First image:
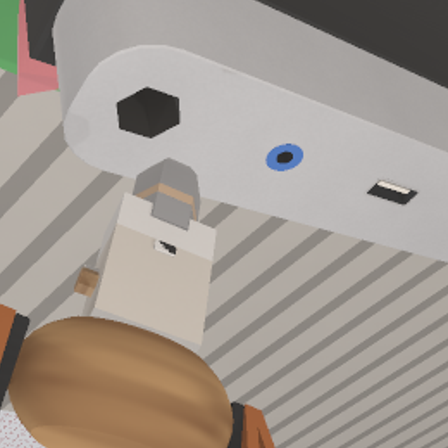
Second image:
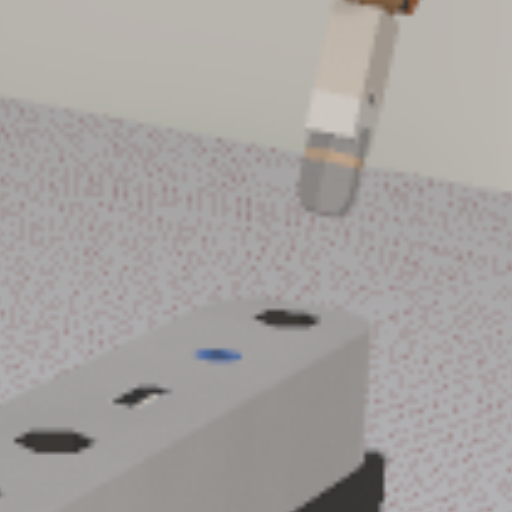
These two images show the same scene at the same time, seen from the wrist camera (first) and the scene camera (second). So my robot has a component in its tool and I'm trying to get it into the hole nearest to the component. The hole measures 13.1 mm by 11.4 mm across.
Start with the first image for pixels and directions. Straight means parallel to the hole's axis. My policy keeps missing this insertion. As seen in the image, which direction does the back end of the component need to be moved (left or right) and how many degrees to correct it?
Right, 14 degrees
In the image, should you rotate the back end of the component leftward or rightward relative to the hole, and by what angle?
Rightward, 14°
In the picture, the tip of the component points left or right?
right
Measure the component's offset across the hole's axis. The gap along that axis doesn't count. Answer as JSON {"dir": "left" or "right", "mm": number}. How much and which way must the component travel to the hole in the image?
{"dir": "left", "mm": 1.8}
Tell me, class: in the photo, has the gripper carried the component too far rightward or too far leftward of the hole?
It has carried it too far rightward.
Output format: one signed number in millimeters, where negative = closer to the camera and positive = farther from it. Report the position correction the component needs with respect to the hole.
5.0
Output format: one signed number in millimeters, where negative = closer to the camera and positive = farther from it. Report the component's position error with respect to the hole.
-5.0
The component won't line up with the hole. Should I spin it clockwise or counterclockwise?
Spin it 5° clockwise.
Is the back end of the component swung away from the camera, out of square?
No
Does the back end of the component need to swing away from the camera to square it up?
Yes
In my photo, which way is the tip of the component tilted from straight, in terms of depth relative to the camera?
Away from the camera
